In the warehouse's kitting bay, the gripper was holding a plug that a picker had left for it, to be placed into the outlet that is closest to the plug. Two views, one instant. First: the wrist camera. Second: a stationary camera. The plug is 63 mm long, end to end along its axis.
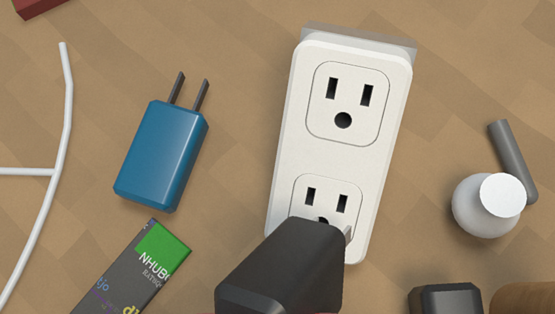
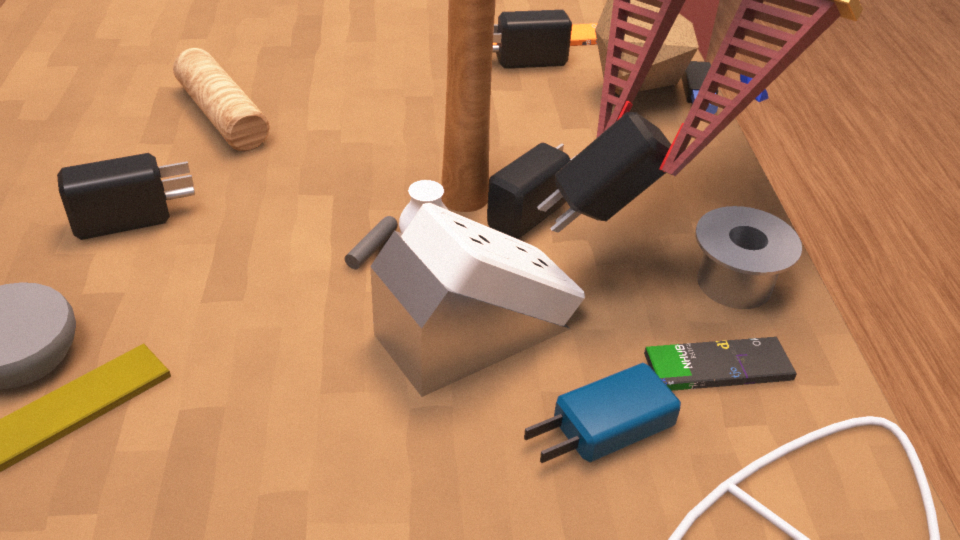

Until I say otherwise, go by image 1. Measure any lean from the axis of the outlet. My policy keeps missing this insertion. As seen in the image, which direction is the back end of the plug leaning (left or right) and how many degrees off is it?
Left, 15.6 degrees
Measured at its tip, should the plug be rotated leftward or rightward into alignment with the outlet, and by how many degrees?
Leftward, 15.6°
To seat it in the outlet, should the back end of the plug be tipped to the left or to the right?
right
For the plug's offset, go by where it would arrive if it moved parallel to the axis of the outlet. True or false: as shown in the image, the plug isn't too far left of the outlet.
True
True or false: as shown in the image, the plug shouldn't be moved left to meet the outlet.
False
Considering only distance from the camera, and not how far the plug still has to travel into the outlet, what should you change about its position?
Move it closer to the camera
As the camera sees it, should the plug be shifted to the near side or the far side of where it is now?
the near side
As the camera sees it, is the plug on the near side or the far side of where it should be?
the far side
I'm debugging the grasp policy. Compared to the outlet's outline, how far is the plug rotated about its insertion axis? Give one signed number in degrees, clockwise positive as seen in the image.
-8.6°
